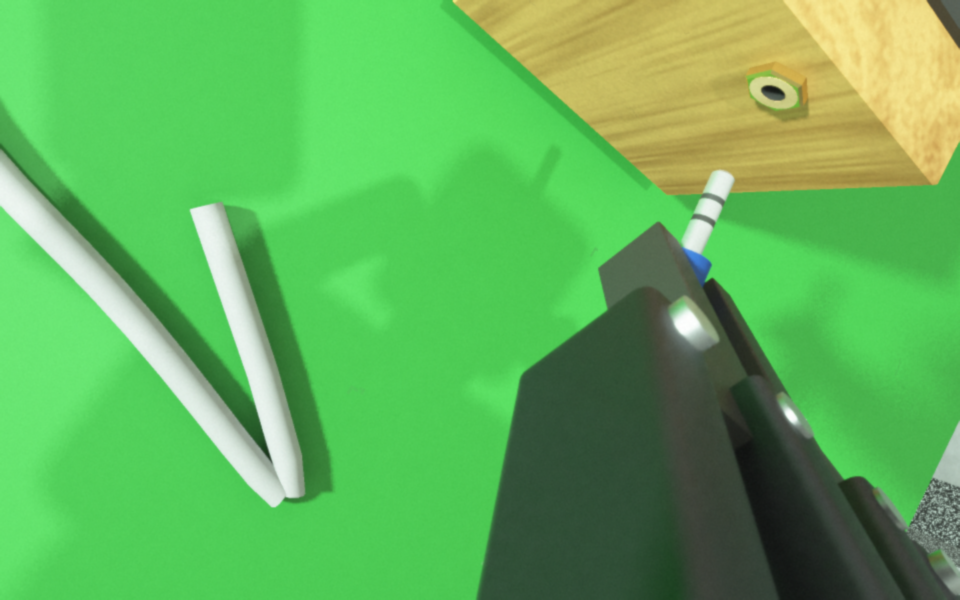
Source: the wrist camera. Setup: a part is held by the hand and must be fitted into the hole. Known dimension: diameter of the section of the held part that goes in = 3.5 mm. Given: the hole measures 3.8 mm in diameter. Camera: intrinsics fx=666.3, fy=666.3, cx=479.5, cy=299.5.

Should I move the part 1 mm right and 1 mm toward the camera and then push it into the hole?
Not yet. Tilt the part's back end 5° left, pivoting on its tip. Then make that move, and guide it straight in.
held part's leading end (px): x=724, y=173
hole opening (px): x=773, y=92
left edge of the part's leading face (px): x=716, y=171
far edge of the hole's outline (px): x=769, y=99
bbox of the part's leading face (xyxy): [716, 169, 732, 178]
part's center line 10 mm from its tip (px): x=698, y=232
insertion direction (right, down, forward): [0.51, -0.85, 0.13]
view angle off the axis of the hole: 57°
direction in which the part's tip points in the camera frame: [0.43, -0.90, 0.11]
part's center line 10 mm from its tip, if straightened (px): x=693, y=229
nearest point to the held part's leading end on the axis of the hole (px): x=728, y=173
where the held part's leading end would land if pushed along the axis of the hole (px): x=768, y=93
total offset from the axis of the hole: 1 mm
